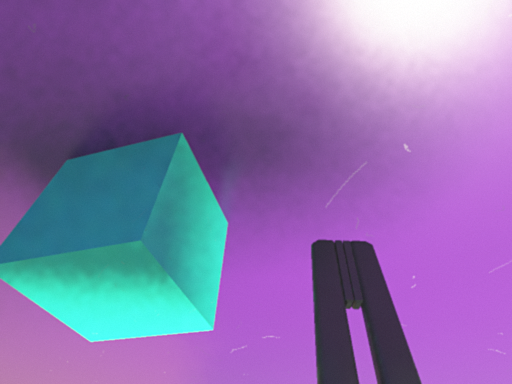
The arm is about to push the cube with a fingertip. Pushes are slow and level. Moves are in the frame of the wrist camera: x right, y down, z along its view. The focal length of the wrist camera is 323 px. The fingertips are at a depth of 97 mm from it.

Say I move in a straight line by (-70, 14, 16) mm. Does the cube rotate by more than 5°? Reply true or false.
false

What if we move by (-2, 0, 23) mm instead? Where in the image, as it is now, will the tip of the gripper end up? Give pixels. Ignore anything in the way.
(320, 233)

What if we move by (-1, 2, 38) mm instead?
(315, 234)

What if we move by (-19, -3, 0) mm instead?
(277, 234)

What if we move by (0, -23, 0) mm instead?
(340, 166)

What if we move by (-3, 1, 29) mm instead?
(314, 234)

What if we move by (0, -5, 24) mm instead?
(323, 220)

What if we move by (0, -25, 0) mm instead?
(340, 161)
